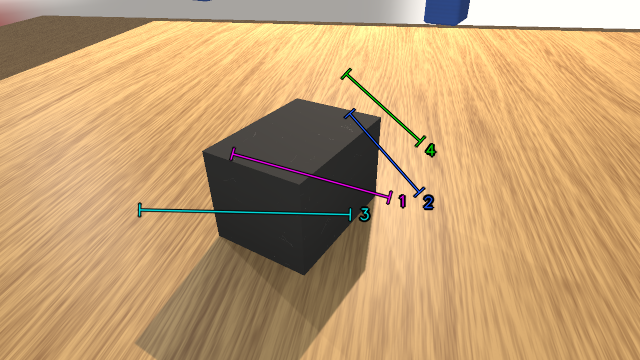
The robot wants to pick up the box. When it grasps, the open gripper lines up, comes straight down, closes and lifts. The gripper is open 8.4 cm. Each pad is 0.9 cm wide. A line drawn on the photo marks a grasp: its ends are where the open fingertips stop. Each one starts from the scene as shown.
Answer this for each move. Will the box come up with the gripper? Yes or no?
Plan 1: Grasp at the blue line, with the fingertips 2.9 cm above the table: No
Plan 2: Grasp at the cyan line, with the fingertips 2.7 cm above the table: No
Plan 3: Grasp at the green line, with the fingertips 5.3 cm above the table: No
